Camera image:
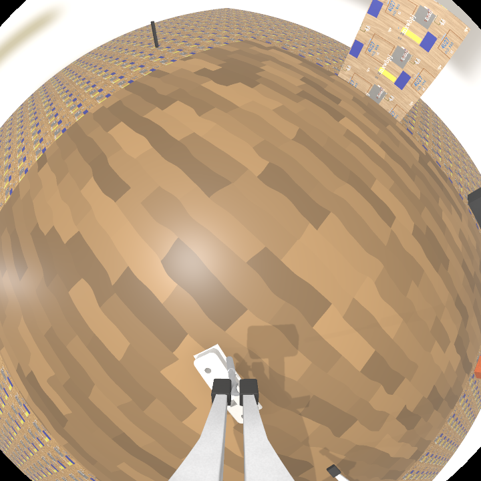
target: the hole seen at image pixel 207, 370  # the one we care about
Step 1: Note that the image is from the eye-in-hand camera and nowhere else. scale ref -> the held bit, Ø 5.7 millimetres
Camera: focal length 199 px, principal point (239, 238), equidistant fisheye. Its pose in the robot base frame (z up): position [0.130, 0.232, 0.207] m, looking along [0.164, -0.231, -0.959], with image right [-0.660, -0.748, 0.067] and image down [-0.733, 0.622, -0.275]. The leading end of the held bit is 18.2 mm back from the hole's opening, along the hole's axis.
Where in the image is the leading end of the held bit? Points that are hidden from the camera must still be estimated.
(229, 358)
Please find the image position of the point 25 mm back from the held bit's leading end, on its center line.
(231, 370)
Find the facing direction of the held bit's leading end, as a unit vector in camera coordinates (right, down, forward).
[-0.11, 0.24, 0.97]
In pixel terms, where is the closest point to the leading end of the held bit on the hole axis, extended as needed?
(204, 378)
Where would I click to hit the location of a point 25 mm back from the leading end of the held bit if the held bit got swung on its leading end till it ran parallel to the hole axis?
(227, 370)
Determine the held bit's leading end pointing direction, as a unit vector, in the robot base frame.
[0.05, 0.00, -1.00]
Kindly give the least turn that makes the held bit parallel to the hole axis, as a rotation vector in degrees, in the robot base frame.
[-5, 4, 0]
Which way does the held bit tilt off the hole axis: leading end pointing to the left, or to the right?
Left
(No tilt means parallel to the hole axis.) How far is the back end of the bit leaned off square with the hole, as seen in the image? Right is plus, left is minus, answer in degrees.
5.8°
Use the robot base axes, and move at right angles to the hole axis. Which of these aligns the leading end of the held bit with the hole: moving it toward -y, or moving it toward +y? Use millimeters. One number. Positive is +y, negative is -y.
30
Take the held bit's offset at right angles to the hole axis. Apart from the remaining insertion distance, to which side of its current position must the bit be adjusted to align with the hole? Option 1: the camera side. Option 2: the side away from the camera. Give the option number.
2
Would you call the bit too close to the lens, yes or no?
Yes
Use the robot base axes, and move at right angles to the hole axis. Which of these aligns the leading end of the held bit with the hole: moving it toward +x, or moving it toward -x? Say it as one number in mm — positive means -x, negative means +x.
1
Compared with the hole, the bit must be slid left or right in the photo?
Left
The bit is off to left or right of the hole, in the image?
Right
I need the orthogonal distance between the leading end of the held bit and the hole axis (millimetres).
30
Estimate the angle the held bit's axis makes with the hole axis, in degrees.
6.0
